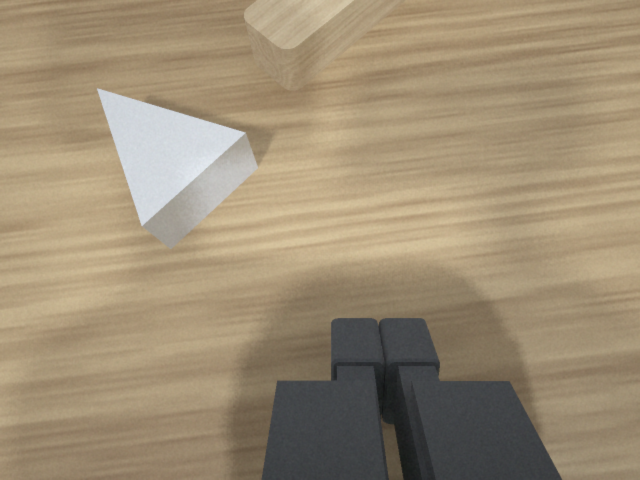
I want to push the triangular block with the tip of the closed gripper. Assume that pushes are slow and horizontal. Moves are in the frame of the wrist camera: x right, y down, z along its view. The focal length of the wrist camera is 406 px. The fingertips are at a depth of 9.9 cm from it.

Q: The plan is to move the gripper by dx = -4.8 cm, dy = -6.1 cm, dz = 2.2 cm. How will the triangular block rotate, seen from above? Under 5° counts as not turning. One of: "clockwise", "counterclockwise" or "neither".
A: counterclockwise

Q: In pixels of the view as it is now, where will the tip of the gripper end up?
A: (203, 123)

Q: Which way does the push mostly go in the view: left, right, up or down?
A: up

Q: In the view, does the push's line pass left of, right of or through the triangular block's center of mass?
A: Right of it
